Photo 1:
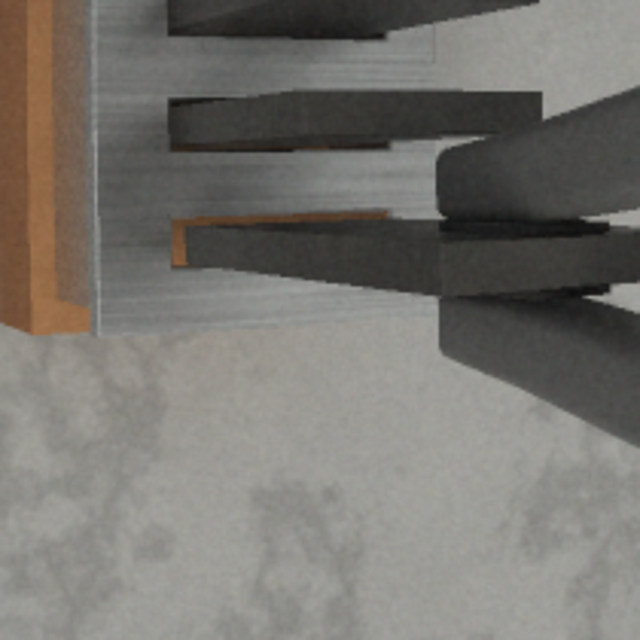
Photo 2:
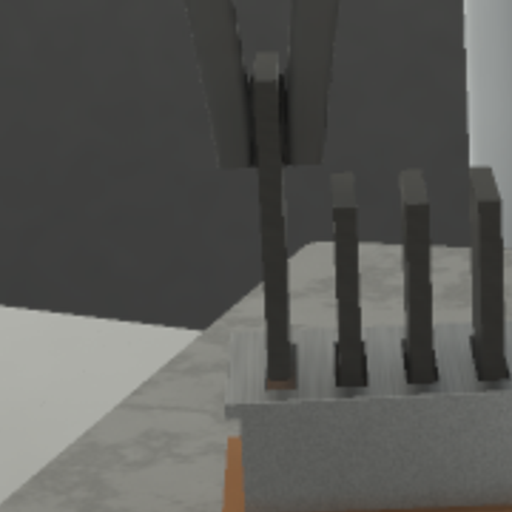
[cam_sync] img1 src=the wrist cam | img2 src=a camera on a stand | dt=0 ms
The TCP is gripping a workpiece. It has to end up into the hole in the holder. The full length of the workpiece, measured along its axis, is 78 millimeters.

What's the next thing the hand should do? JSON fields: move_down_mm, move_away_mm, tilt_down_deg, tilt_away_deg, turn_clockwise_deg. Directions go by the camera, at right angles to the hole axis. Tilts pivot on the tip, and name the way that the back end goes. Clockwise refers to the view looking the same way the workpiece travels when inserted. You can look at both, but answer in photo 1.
{"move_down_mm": -0.2, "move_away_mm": -0.3, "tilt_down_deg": 0, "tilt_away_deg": 0, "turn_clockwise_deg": 0}

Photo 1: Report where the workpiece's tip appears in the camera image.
(292, 240)

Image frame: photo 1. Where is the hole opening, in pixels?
(285, 238)

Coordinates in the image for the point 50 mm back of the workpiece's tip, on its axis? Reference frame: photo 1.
(454, 252)

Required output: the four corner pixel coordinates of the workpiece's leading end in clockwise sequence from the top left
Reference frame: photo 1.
(184, 225), (392, 218), (393, 254), (185, 263)

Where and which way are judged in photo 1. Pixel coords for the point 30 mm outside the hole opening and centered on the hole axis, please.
(372, 245)

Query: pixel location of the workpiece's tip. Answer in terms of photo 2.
(280, 358)

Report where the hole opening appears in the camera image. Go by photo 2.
(281, 365)

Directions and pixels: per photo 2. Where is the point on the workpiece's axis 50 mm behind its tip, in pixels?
(271, 173)

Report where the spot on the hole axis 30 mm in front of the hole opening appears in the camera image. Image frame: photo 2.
(275, 255)

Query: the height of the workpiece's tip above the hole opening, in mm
2.0 mm

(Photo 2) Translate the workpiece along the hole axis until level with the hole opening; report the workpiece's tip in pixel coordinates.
(280, 366)

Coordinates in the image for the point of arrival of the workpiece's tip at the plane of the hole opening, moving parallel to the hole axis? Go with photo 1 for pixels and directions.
(286, 240)
